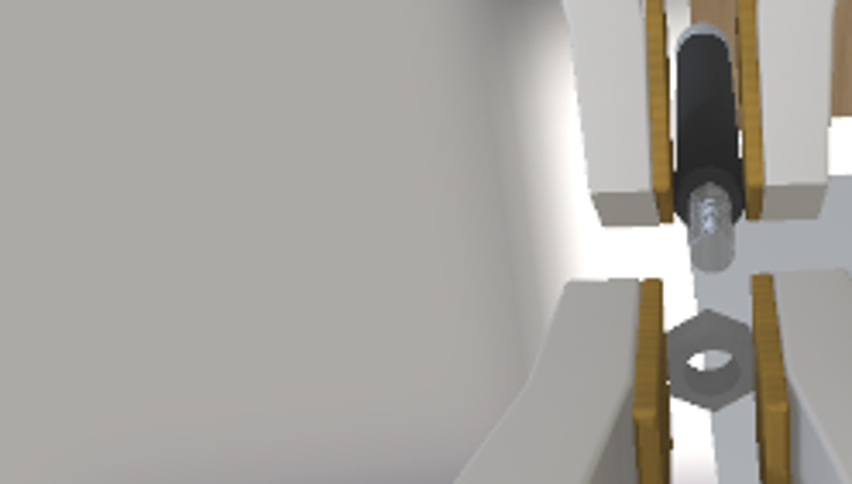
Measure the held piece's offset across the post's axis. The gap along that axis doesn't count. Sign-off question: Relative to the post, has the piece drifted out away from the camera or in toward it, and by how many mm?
Out away from the camera, 1.5 mm
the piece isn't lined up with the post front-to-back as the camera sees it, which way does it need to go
forward, toward the camera
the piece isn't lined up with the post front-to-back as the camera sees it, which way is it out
back, away from the camera
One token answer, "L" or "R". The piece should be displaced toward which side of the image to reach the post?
R
